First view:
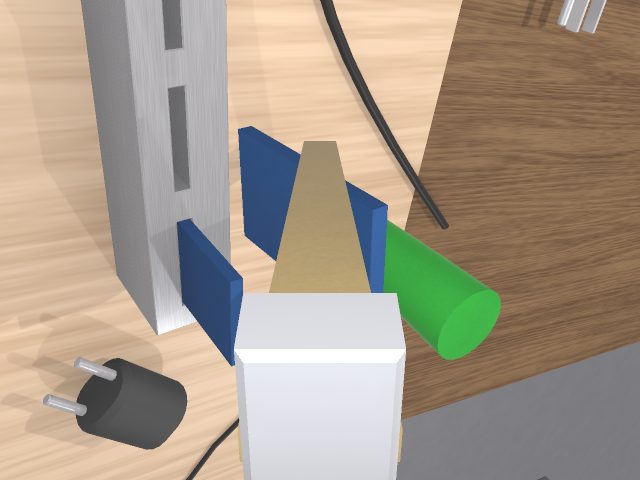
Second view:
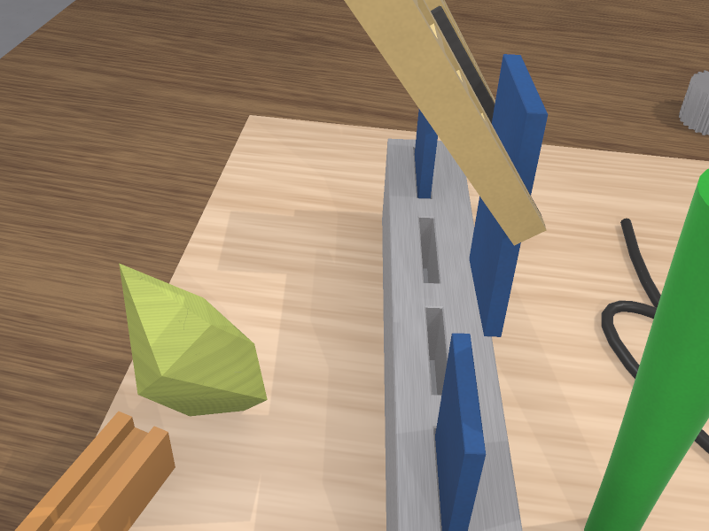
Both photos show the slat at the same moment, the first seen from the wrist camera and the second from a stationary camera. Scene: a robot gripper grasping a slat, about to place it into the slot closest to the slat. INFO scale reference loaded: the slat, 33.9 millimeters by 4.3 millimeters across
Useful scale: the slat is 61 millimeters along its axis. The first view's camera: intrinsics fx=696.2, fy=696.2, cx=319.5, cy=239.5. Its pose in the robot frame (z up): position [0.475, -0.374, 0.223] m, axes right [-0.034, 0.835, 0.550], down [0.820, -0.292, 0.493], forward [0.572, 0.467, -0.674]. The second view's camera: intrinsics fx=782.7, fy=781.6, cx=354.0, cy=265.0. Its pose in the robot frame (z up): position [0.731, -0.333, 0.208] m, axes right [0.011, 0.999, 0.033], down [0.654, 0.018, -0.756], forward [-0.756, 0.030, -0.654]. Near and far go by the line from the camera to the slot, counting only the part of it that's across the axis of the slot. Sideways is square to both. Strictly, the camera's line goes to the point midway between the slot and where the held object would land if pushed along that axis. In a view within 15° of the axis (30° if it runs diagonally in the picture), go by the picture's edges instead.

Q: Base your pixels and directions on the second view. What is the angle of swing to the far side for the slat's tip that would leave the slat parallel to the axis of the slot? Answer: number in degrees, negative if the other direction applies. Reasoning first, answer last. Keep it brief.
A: Tip at [483, 295]
50 mm back along its center line: [515, 124]
If it were straight, that would be at [515, 134]
The difference has a component of 10.9 px to the far side
At about 2.22 px/mm, that's 10.9 / 2.22 = 4.9 mm
Its rear end leans asin(4.9 / 50) = 6° that way, so its tip points to the near side
Final answer: +6

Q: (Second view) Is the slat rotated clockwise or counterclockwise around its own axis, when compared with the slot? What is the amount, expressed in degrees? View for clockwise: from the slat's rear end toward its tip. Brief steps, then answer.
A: Across its tip, its midline runs from [475, 295] to [491, 296]
Matched to the slot, that would run from [475, 295] to [491, 296]
So it's rolled about 0°
Final answer: 0°

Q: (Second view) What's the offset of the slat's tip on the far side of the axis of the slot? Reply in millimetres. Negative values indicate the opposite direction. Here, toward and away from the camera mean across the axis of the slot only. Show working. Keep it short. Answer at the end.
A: The second view: tip at [483, 295], slot at [437, 348]
The first view: tip at [247, 182], slot at [180, 141]
Let g be the gap along the axis, d the offset away from the second view's camera, and s the offset to the right in the second view
s ≈ 10.2 mm
In the second view it looks 15.7 mm out along the axis: 0.69 g + 0.72 d - 0.02 s = 15.7
In the first view it looks 21.8 mm out along the axis: 0.56 g - 0.54 d + 0.63 s = 21.8
Solving: g = 25.3 mm, d = -2.2 mm
Final answer: -2.2
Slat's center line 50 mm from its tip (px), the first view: [350, 254]
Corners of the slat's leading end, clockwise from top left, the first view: [237, 128], [251, 125], [256, 231], [244, 235]
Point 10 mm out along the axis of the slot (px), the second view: [441, 323]
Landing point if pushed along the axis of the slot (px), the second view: [471, 359]
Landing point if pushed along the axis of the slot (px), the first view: [209, 147]

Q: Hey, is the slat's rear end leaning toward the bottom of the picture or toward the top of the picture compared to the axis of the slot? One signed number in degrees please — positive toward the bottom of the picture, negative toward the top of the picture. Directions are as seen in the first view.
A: -4

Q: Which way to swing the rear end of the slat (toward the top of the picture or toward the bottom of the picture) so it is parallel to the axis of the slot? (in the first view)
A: Down

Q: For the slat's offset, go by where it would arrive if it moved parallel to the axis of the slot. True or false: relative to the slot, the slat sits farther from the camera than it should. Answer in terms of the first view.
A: True

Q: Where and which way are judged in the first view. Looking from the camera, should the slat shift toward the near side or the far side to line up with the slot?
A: Near side
